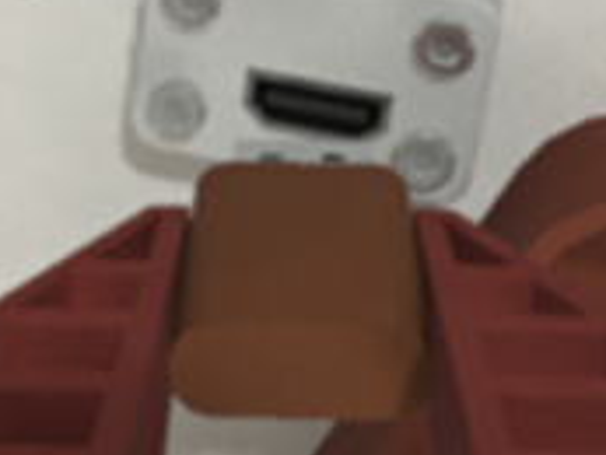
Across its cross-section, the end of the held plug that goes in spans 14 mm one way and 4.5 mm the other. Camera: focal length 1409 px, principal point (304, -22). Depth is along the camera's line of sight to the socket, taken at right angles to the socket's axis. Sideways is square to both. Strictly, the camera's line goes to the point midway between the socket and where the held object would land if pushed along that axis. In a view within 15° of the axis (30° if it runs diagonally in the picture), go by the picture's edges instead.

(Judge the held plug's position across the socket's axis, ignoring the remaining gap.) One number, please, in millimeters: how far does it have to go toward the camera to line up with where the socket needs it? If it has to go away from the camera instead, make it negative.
+2.2 mm

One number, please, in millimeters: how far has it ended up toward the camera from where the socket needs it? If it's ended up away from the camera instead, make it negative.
-2.2 mm

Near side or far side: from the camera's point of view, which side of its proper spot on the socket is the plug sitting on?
Far side

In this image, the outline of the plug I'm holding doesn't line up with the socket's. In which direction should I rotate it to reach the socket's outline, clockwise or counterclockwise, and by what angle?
Clockwise, 8°.

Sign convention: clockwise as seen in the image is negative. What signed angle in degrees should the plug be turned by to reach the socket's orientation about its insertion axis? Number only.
-8

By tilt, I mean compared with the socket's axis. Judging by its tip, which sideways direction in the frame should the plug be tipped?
Right
